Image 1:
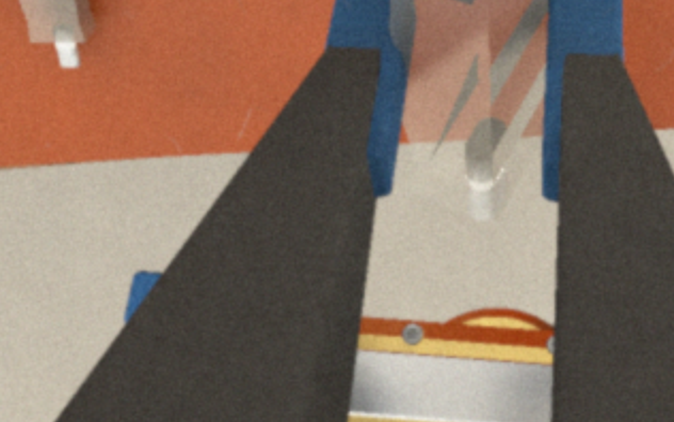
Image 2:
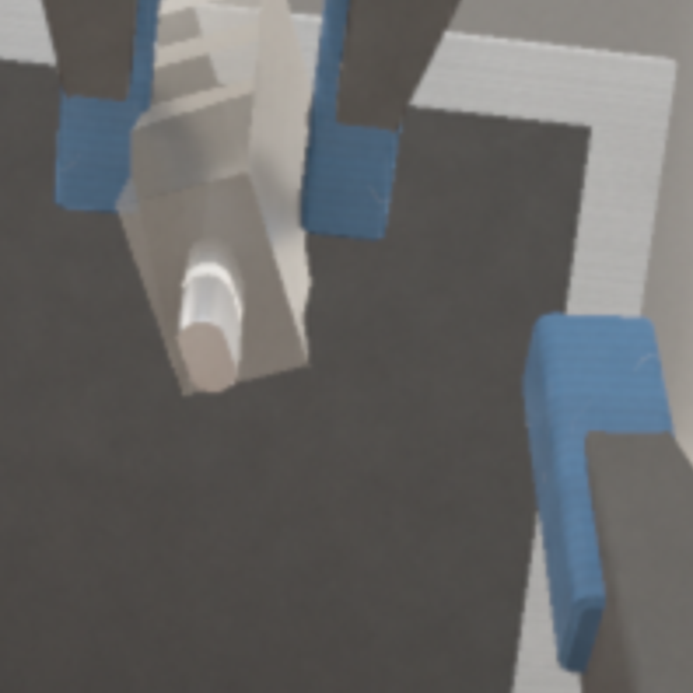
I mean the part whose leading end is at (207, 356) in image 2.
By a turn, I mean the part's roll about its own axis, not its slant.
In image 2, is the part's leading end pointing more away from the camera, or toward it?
Toward

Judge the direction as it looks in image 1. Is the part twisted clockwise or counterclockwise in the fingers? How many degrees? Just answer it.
Clockwise, 22 deg
